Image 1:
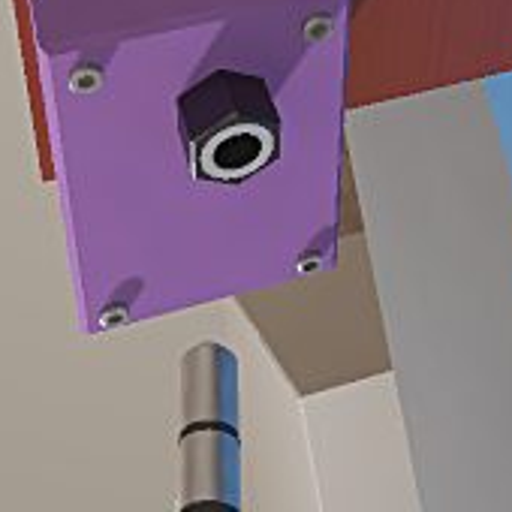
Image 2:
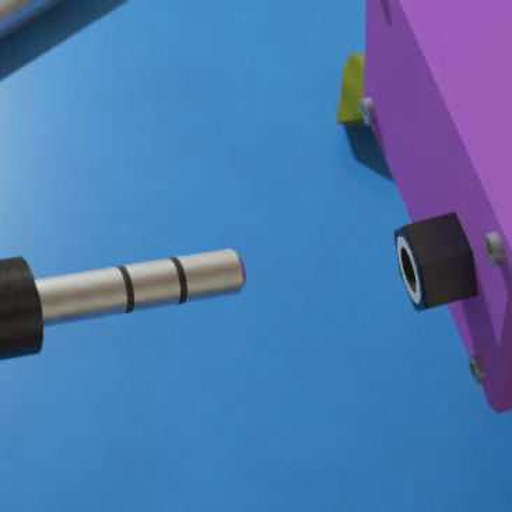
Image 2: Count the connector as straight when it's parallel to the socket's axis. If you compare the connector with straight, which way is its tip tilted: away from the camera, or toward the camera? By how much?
Away from the camera, 14 degrees

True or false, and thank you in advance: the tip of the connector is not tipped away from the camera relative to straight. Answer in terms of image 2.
False

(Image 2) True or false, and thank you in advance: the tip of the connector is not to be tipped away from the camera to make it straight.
True

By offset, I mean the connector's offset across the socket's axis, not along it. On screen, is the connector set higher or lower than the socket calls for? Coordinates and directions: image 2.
higher

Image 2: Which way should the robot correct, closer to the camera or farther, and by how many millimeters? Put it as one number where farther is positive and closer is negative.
+8.6 mm

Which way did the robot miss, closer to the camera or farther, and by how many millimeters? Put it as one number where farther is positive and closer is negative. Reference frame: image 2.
-8.6 mm

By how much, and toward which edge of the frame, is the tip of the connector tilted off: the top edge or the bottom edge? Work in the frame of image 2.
5° toward the bottom edge
